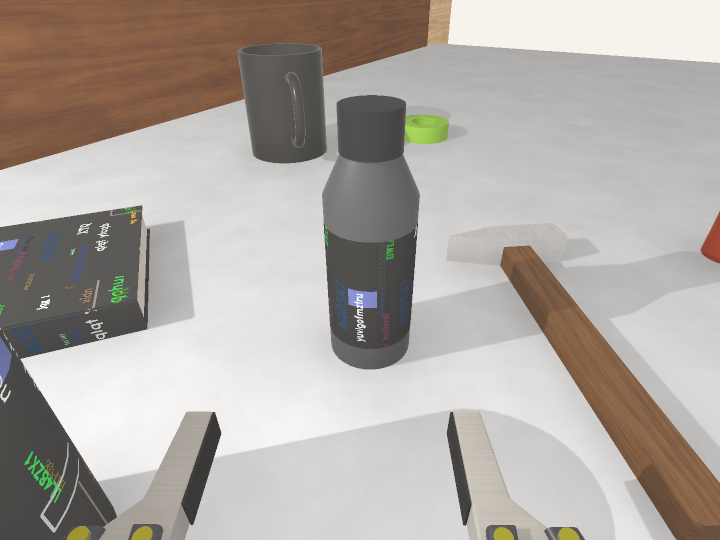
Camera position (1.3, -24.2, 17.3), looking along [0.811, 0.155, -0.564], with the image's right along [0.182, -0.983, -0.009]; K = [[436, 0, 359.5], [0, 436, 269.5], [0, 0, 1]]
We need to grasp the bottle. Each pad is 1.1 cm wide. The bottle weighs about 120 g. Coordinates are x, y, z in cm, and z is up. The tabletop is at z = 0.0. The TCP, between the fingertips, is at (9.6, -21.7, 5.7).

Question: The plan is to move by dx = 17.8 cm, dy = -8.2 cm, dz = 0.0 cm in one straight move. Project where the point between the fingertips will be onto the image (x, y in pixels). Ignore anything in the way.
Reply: (530, 199)

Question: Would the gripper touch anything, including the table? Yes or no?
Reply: Yes

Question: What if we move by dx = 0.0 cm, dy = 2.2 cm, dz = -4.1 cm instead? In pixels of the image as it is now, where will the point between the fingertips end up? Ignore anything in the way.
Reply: (281, 483)

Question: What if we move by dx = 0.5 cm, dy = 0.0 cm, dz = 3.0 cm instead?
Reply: (332, 342)
